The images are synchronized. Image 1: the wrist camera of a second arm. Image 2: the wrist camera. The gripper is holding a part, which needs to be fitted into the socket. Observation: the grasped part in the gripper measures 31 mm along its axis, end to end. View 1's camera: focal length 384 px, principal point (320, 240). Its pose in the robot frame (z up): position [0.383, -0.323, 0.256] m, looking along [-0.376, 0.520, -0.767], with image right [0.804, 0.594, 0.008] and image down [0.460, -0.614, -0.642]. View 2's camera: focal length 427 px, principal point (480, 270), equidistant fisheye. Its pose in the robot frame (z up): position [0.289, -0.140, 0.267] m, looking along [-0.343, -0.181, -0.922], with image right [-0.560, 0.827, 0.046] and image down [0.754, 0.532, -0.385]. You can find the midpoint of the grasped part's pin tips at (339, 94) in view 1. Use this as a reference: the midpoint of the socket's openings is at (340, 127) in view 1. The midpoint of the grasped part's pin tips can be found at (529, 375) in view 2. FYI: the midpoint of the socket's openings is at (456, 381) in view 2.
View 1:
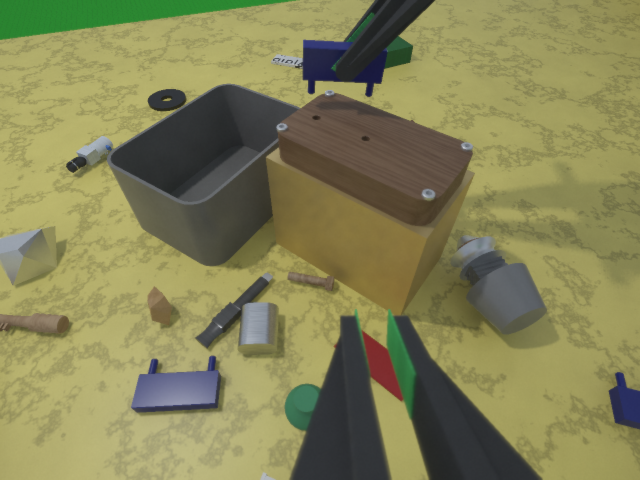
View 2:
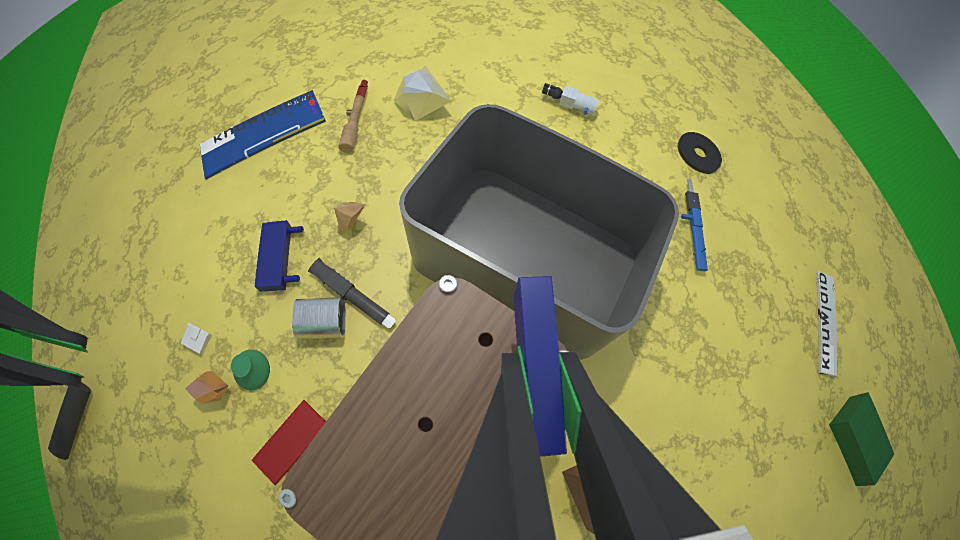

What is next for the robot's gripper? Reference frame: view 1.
Tilt the part's back end 3° left and 3° to the far side, pivoting on its leading end. Turn it 37° clockwise, as seen from its back end. Shift the part 1 mm right and 24 mm to the near side. Then push it straight in.
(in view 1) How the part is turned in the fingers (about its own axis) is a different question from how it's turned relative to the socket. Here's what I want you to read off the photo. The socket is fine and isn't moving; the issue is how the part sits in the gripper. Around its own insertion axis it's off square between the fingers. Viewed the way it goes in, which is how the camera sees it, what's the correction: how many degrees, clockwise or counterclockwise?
3 degrees clockwise
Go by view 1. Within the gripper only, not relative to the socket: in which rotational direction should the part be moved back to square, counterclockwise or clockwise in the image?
Clockwise
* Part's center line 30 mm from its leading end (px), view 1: (345, 46)
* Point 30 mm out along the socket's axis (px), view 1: (343, 80)
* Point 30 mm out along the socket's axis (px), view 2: (455, 367)
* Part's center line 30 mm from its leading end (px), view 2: (542, 364)
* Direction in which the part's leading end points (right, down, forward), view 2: [0.00, 0.34, 0.94]
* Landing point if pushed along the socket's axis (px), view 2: (525, 379)
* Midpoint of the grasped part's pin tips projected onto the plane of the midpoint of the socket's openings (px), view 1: (339, 106)
